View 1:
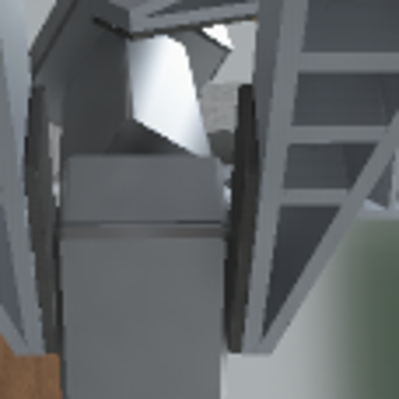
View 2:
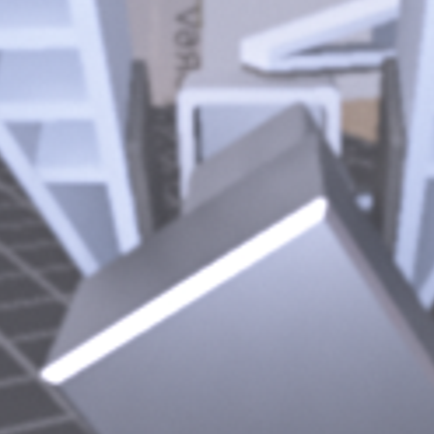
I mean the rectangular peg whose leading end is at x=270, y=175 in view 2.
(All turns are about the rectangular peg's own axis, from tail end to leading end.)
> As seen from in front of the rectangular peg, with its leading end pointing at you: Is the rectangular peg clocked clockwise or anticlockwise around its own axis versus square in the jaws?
Clockwise
